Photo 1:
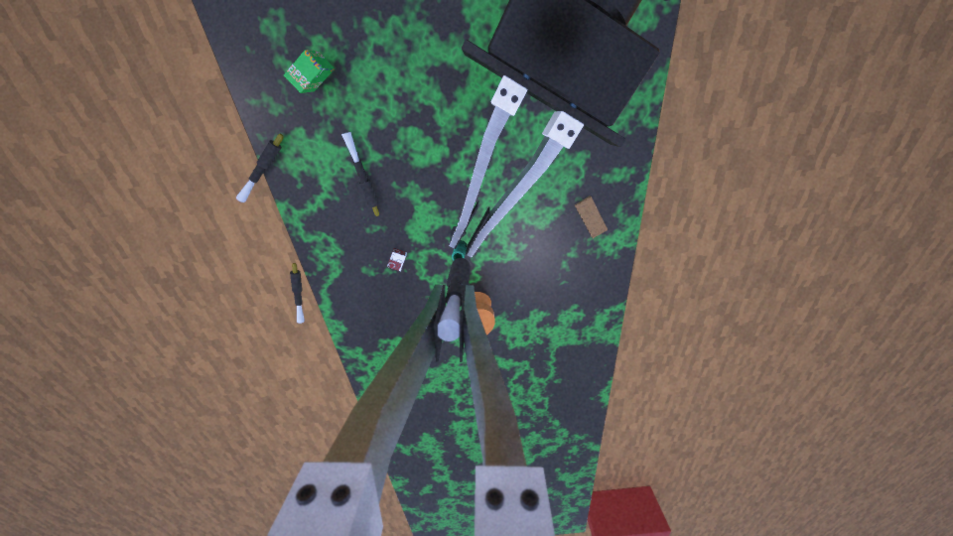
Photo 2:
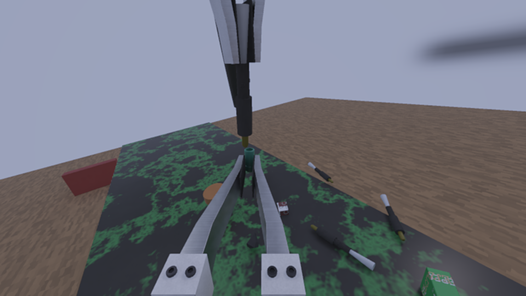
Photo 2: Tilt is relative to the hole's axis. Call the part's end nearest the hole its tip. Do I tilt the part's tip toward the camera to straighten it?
Yes.
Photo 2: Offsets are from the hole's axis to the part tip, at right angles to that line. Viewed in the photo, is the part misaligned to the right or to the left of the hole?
Left
